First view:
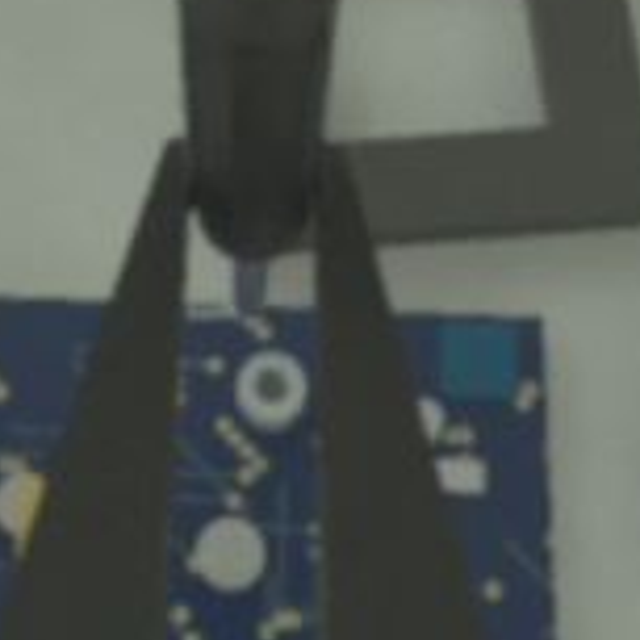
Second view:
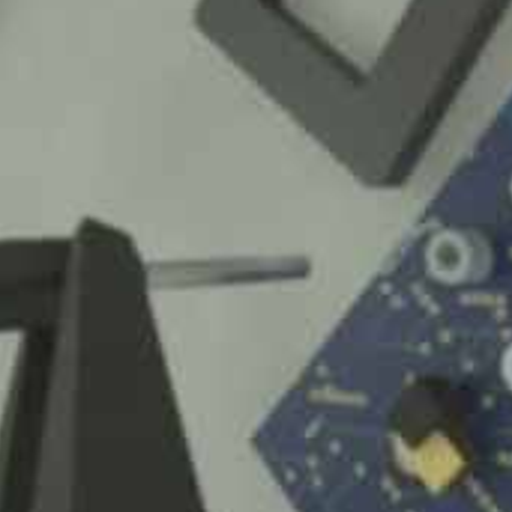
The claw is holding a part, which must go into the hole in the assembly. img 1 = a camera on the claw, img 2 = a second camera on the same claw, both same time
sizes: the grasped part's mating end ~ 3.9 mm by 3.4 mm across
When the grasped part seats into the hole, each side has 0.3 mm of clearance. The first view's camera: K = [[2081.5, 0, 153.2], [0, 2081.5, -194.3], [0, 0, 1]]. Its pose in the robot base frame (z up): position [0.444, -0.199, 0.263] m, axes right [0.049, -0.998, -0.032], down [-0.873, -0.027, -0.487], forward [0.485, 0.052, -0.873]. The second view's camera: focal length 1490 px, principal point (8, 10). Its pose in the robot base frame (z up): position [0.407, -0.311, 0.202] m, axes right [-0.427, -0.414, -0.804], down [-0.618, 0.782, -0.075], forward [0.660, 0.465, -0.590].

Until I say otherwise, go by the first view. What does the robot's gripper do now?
Twist the part 11° clockwise, as seen from its rear end. Move the part 2.9 mm right and 1.9 mm down in the image. Then slide it straight in.
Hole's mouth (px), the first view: (271, 386)
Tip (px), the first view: (249, 303)
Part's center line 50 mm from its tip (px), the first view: (254, 158)
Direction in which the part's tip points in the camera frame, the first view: [0.03, 0.47, 0.88]
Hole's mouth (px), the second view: (448, 256)
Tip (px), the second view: (303, 266)
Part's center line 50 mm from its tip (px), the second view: (31, 283)
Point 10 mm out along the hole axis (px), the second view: (406, 258)
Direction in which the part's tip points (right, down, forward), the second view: [0.79, 0.06, 0.61]
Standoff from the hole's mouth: 28.8 mm
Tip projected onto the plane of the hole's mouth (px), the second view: (430, 261)
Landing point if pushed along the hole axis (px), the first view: (247, 370)
